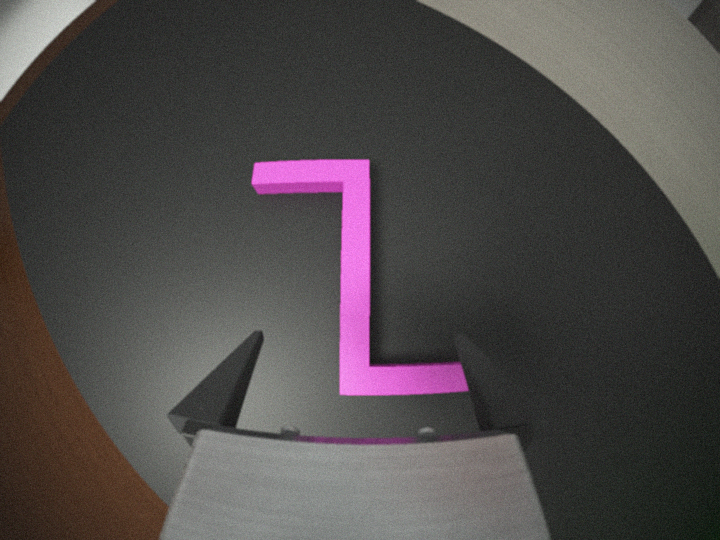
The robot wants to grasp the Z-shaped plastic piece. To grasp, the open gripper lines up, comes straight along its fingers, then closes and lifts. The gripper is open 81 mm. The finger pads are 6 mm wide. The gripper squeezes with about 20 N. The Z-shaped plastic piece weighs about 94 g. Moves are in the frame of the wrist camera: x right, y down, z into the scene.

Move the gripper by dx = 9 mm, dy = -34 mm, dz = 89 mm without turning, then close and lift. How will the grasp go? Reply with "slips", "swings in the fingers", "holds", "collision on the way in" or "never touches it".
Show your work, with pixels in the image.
Open fingertips: (314, 260) and (431, 262)
Their height above the table: 15 mm
Way in: clear.
The fingers overlap it by 7 mm from their tips.
Width at the pads: 18 mm
Once gripped, the pads press on it head-on.
Weight: about 94 g
Center of mass: (355, 271)
The pads can hold that.
Answer: holds
